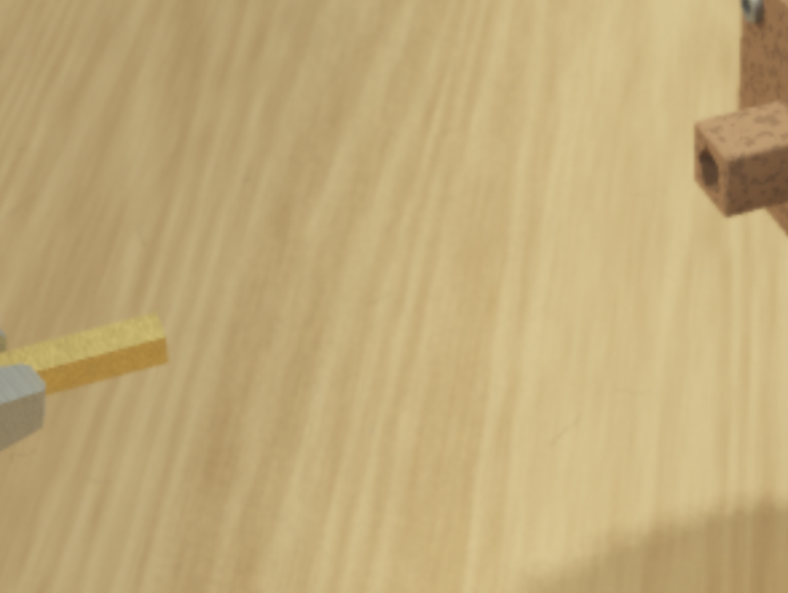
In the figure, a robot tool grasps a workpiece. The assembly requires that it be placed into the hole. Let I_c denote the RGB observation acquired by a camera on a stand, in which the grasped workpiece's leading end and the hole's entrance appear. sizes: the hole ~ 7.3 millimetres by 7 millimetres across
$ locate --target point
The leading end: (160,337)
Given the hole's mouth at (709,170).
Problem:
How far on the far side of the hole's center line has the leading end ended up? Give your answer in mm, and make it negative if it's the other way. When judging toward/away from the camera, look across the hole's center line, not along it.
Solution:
-4.1
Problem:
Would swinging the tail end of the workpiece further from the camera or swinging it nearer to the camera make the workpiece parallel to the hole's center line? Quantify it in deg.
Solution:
Further, 1°
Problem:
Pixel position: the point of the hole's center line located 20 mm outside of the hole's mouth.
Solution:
(584,202)
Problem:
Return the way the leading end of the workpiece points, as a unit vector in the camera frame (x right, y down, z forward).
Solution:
[0.91, -0.22, 0.35]
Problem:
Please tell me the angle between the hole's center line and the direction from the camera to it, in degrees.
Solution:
69°
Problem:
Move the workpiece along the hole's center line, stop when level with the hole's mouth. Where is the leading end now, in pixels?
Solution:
(725,190)
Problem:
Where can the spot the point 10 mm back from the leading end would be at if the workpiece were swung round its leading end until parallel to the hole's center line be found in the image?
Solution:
(89,356)
